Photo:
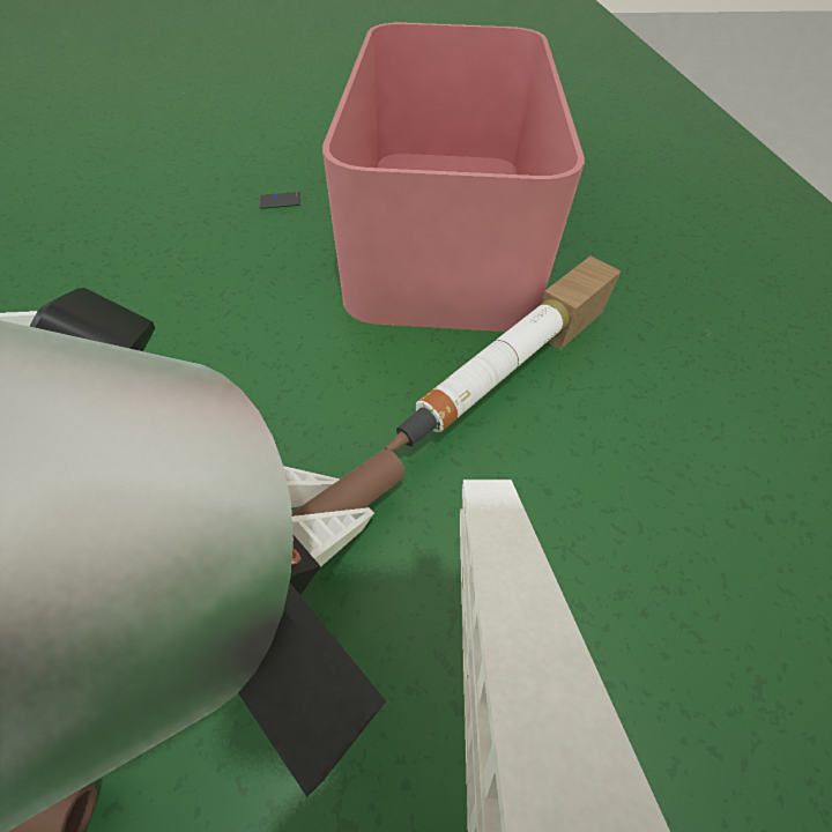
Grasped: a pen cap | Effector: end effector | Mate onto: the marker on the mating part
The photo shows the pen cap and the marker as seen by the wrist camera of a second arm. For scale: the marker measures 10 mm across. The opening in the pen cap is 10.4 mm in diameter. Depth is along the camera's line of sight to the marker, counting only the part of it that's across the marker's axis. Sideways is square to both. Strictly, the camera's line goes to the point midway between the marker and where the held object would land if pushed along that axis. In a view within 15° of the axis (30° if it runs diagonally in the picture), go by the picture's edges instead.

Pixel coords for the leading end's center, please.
[393, 463]
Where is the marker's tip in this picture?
[387, 450]
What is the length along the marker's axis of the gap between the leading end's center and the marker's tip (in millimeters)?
1 mm
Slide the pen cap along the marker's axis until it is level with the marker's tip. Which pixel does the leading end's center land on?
[395, 461]
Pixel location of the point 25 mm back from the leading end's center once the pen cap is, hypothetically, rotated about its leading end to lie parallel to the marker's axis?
[341, 507]
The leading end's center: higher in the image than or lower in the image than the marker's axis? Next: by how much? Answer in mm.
lower, 5 mm
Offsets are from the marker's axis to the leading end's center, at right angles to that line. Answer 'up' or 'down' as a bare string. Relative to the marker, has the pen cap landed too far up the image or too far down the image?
down
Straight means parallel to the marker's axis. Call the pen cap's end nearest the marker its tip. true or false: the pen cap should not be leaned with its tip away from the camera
true
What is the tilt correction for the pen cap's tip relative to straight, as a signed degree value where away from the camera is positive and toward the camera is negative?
-8°
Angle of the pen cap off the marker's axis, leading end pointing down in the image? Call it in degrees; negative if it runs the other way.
3
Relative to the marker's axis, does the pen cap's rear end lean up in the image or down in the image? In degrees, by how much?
up, 3°
